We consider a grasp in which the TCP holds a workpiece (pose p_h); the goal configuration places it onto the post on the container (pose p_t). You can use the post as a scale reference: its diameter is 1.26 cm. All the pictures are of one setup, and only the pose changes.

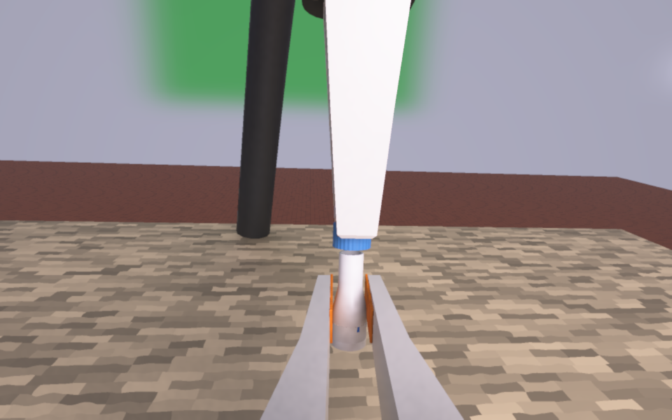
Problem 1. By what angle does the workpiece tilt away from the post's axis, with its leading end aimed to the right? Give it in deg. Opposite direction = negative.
0
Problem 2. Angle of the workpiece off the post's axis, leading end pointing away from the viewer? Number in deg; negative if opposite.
0
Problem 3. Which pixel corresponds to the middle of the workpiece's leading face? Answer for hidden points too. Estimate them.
(351, 246)
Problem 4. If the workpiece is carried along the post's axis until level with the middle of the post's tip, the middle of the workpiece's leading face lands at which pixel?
(351, 252)
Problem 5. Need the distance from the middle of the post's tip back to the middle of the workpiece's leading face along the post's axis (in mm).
3.2

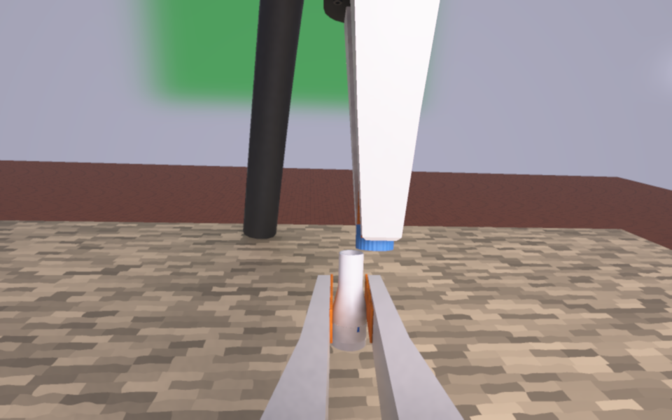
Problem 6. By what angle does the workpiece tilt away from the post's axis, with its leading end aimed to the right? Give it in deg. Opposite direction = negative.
1
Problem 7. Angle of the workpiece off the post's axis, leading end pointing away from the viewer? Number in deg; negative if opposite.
-5
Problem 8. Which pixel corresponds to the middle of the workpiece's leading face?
(374, 248)
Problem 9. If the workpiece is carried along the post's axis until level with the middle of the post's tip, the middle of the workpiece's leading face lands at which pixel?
(374, 252)
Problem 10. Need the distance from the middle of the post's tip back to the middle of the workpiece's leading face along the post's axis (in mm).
2.3

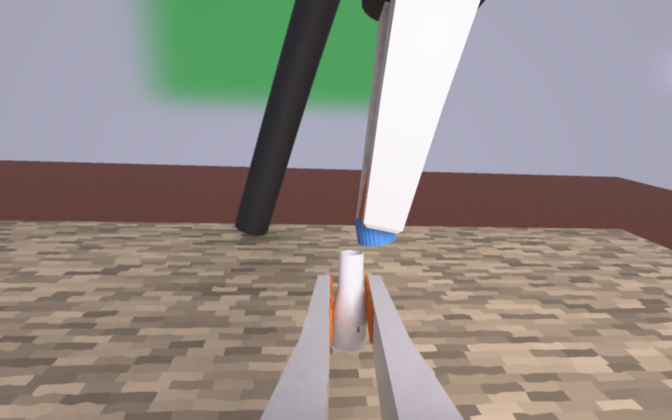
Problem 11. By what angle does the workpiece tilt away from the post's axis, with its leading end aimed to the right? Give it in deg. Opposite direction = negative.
11
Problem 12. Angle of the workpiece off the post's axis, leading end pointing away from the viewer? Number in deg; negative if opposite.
4
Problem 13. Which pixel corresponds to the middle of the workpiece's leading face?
(376, 240)
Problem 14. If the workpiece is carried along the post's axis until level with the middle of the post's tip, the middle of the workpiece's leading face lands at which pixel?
(376, 253)
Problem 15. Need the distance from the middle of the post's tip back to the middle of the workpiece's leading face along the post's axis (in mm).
6.5

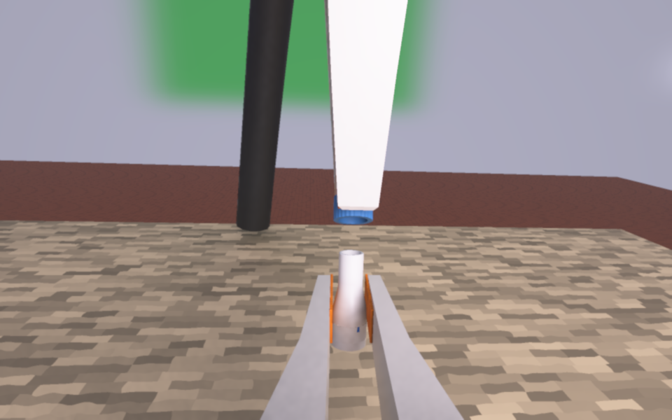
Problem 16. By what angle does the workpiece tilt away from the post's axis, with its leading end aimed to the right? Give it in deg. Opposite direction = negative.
2
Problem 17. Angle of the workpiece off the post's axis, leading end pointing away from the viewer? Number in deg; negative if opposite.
-21
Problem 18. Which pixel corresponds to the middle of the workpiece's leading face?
(353, 220)
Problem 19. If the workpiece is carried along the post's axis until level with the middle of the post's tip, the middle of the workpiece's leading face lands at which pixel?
(351, 254)
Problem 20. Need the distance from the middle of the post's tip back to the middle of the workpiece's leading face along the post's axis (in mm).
17.0
